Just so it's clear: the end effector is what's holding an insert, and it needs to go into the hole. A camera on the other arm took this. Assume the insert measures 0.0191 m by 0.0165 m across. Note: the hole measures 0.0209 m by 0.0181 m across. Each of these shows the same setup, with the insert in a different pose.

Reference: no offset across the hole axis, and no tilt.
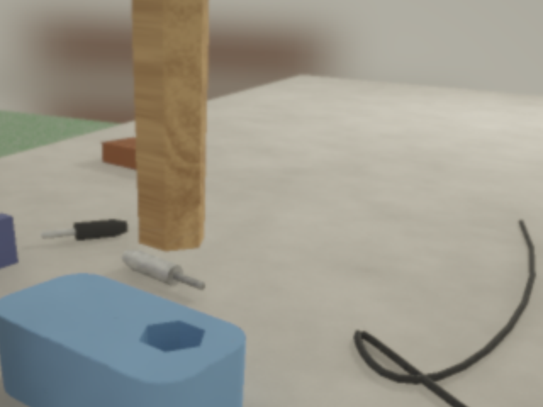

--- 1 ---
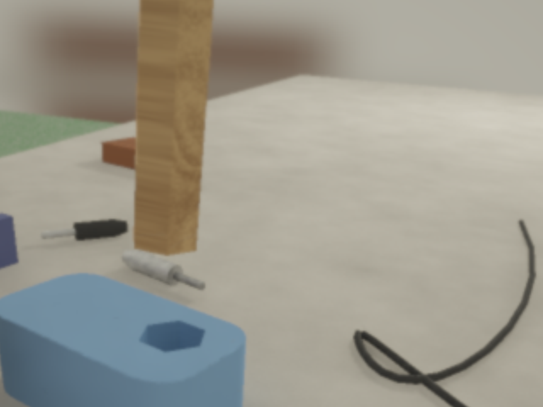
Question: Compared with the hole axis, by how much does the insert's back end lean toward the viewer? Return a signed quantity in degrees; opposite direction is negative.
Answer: -1

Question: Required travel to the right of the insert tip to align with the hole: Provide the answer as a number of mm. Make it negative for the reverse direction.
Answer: 2.1

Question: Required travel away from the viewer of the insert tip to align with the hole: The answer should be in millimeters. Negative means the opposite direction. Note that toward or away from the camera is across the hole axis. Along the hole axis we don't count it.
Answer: 2.4

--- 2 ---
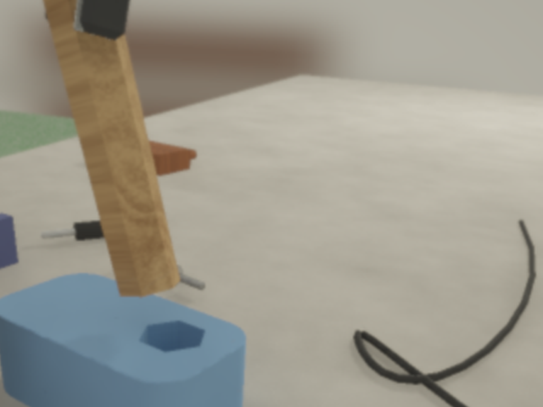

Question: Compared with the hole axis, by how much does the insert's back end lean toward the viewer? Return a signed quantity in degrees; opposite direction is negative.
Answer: -10

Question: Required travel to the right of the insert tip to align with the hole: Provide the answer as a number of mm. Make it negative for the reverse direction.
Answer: 6.4

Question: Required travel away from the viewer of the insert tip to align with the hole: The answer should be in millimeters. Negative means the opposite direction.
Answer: -9.0

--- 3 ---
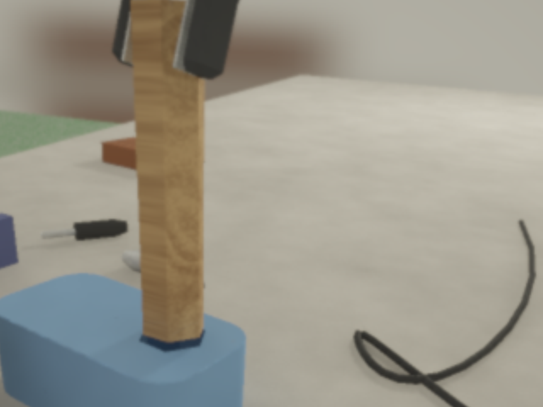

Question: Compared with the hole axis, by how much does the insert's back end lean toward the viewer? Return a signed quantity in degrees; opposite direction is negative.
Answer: -5

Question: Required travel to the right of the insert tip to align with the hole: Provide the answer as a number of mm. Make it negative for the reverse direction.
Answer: -0.4

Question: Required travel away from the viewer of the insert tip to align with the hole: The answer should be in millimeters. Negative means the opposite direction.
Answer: -0.2

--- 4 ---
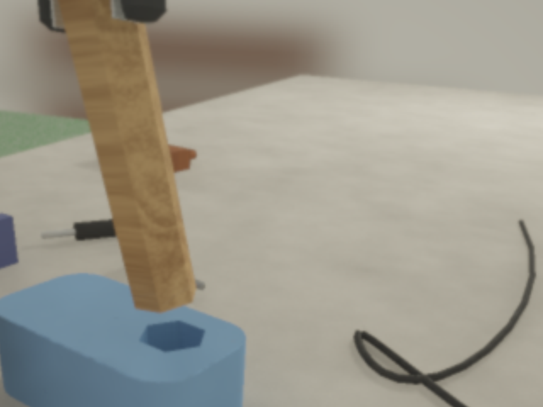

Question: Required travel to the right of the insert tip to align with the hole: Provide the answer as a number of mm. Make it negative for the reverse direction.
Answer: 1.8

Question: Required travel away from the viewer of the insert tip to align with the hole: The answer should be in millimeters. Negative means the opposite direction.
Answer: 1.5

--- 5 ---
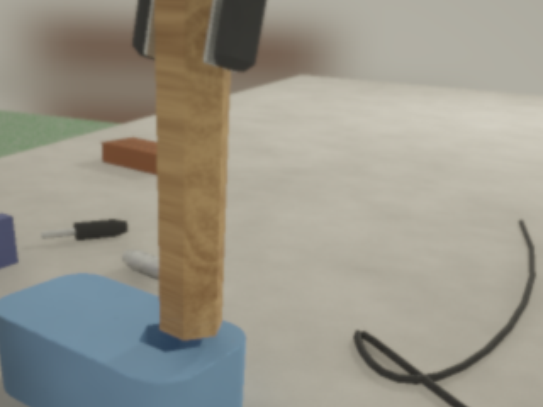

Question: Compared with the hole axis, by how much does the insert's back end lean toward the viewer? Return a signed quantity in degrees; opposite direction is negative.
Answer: 0

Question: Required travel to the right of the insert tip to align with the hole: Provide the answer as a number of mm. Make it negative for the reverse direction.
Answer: -5.5

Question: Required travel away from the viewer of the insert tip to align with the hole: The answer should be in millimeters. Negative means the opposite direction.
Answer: 1.6

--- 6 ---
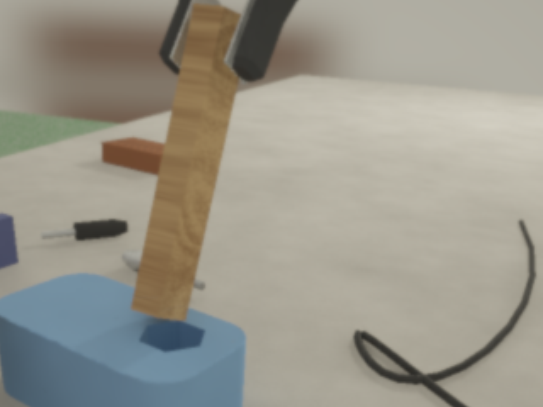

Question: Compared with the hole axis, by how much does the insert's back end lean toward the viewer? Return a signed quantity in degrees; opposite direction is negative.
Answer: -17

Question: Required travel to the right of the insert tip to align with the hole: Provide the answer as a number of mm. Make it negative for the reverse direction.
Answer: 4.1

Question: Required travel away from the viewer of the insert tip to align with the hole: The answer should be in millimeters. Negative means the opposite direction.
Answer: -6.6

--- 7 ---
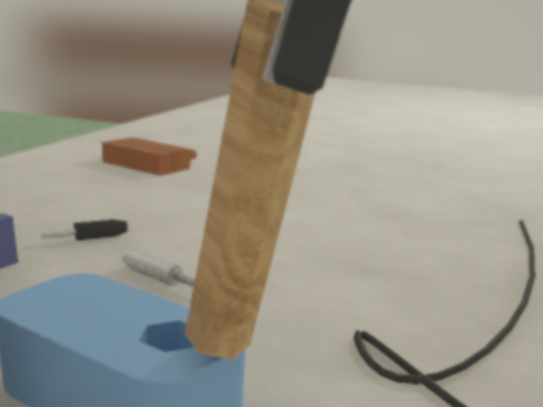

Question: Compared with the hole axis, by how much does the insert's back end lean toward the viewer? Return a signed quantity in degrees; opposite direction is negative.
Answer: 7

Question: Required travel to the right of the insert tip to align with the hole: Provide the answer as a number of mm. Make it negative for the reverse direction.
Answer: -13.0

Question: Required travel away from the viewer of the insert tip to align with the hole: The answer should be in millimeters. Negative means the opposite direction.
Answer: 8.0
